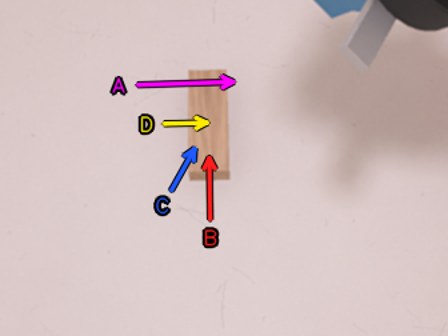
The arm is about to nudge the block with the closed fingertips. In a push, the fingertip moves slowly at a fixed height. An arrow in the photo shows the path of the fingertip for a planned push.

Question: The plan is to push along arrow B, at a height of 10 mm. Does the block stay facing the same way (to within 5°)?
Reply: Yes
